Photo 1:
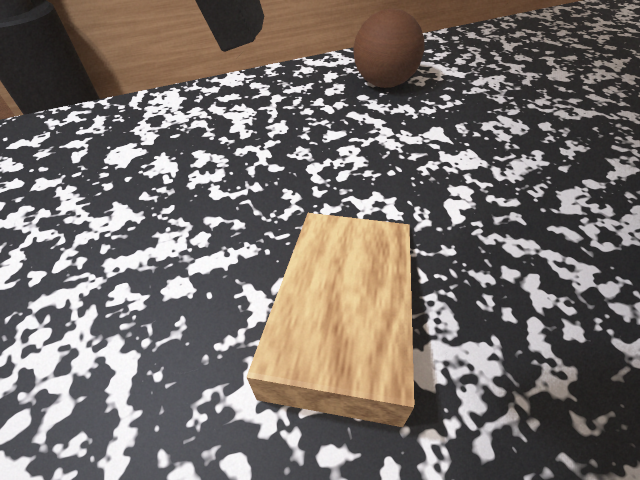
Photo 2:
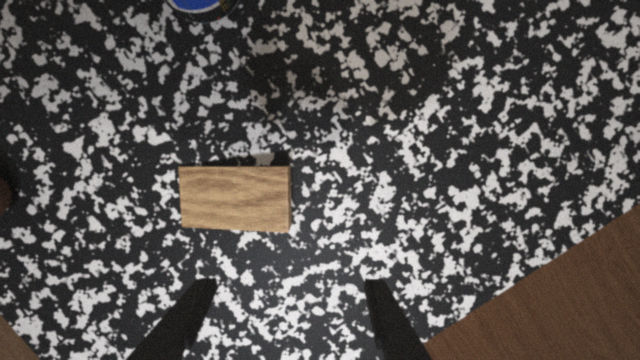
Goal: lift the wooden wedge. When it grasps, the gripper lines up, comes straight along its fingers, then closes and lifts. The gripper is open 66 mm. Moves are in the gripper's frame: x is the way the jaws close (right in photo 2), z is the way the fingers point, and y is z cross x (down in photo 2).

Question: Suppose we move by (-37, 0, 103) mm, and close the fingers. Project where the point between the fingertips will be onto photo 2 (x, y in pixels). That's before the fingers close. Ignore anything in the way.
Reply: (259, 182)

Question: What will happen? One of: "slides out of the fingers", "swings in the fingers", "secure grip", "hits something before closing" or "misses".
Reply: misses
